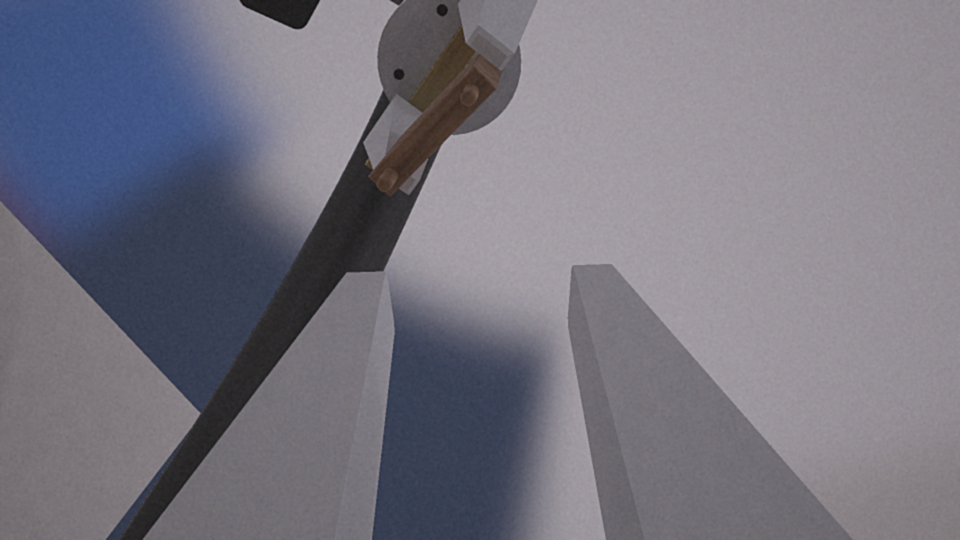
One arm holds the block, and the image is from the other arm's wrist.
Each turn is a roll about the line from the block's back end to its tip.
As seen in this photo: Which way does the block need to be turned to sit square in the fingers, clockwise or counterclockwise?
counterclockwise
